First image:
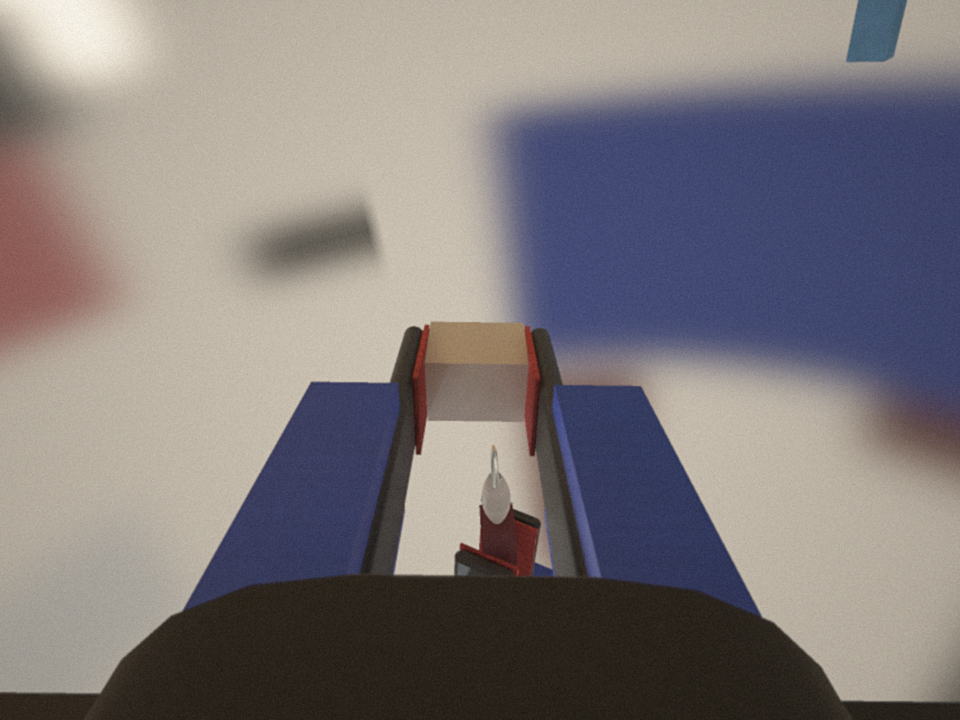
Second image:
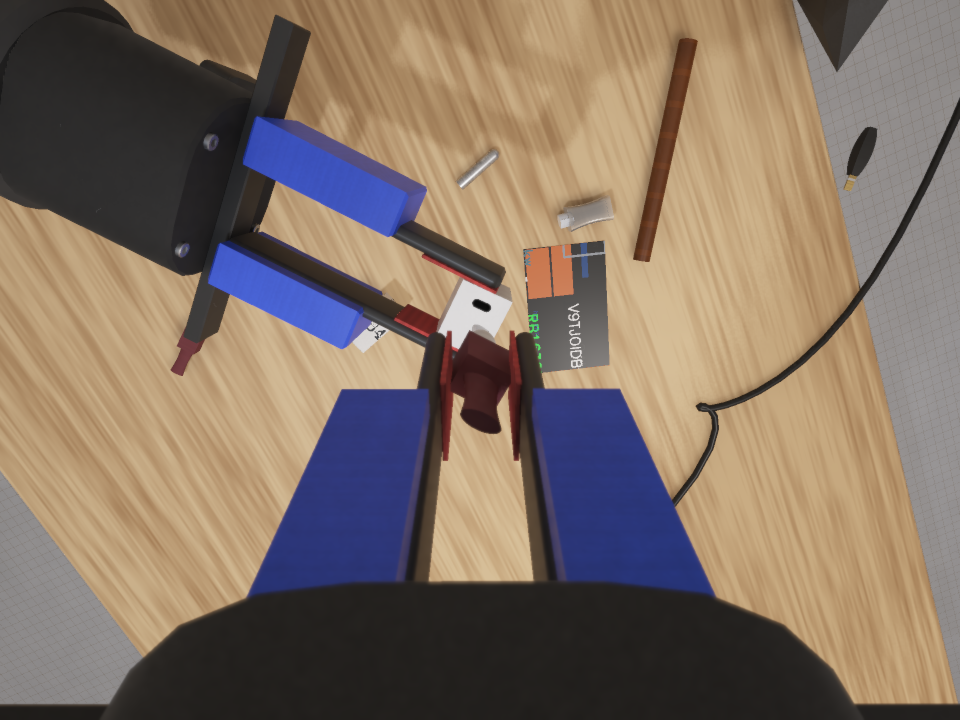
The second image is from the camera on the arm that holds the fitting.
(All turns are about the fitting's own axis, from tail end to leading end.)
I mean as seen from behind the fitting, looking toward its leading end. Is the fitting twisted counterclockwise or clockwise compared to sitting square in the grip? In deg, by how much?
Clockwise, 28°
